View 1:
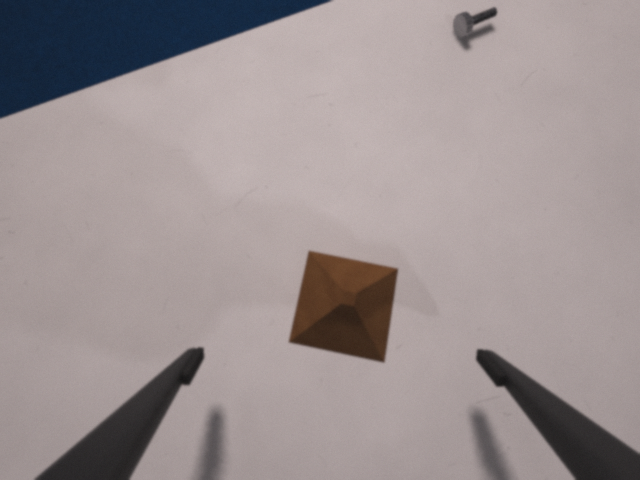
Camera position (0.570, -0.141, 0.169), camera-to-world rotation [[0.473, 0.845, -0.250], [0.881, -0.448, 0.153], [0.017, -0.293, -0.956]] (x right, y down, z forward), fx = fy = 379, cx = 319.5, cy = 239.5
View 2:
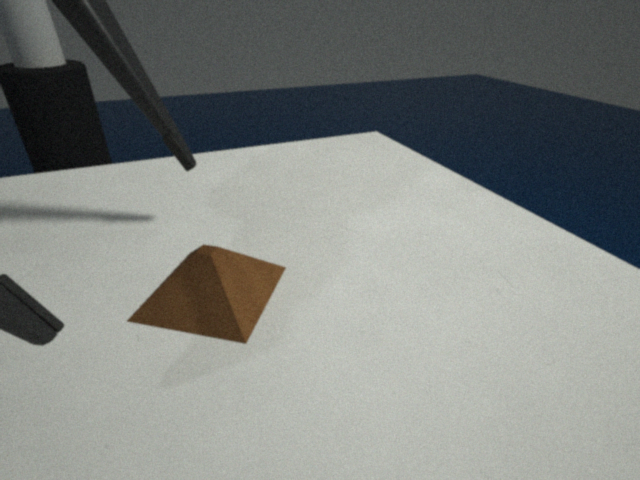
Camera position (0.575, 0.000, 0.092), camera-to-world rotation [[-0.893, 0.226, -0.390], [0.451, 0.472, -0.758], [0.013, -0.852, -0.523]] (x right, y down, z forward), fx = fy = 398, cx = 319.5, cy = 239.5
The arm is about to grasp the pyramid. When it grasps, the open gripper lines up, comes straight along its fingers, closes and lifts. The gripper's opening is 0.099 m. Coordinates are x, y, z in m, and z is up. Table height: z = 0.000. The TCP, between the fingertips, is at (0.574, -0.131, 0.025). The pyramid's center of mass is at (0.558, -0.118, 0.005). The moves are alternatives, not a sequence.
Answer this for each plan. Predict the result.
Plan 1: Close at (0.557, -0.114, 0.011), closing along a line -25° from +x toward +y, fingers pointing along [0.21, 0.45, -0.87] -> It slips out of the fingers as they lift.
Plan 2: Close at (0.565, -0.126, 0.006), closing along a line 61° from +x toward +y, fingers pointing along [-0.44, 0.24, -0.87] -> It slips out of the fingers as they lift.
